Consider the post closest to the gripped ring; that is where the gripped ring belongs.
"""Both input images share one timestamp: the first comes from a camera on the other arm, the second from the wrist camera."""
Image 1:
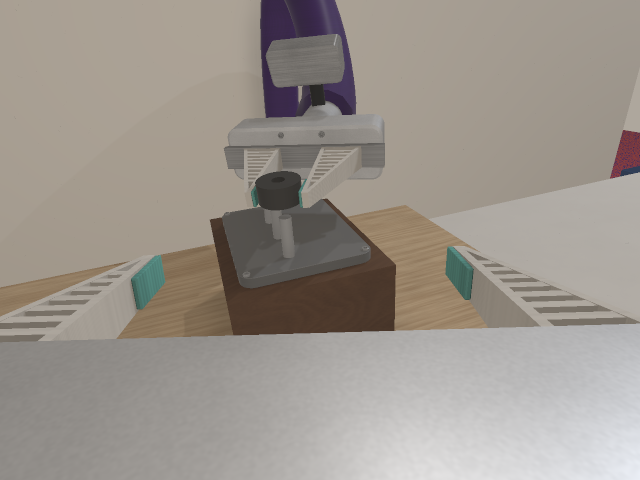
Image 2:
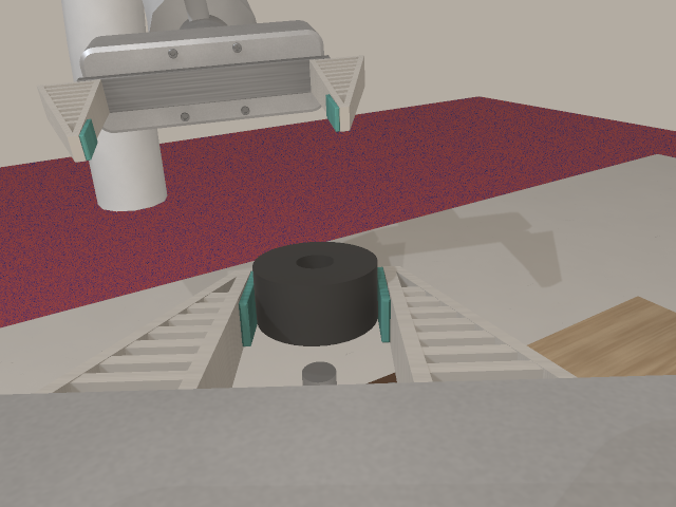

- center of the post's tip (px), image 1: (284, 216)
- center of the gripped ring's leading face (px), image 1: (281, 200)
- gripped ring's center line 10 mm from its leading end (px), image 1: (279, 186)
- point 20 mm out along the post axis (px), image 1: (281, 190)
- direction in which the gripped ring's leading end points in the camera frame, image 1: [0.08, 0.85, 0.52]
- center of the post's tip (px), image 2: (319, 371)
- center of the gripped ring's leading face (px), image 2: (317, 317)
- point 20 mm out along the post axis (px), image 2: (315, 304)
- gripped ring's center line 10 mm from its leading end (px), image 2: (316, 281)
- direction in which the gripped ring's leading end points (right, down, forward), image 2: [0.03, 0.94, 0.34]
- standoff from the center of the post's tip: 14.0 mm
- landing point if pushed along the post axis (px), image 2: (320, 362)
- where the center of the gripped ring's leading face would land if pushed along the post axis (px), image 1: (283, 219)
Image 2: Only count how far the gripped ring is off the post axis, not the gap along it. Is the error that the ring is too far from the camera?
Yes
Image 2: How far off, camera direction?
3.8 mm too far from the camera.
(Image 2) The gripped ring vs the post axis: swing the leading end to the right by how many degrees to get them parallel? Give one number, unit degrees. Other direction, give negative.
0.2
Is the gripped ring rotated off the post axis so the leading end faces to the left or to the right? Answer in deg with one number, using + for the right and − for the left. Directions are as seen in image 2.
-0.2
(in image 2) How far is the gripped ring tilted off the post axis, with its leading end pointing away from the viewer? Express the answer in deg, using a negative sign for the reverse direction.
-5.0
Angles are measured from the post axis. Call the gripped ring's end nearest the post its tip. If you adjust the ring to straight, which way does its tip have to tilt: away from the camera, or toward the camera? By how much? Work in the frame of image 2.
Away from the camera, 5.0 degrees
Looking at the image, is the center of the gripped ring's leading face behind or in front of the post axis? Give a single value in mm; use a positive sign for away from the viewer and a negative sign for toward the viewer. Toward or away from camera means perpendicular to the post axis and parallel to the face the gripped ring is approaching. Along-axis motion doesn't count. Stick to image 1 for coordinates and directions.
-3.6
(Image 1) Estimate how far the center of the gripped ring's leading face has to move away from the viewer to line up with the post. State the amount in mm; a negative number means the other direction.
3.6
